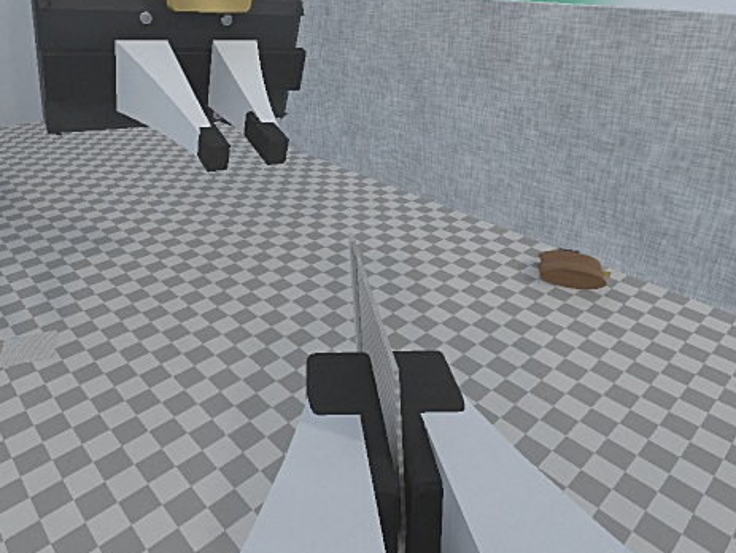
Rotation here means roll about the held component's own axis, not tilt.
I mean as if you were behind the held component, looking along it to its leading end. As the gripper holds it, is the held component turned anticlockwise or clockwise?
Anticlockwise

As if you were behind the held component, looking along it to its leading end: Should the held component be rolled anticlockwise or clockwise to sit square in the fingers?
Clockwise

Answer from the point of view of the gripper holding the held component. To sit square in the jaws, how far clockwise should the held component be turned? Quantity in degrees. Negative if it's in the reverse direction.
3

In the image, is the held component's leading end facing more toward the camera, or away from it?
Away

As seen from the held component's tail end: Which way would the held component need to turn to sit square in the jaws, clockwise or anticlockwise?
Clockwise
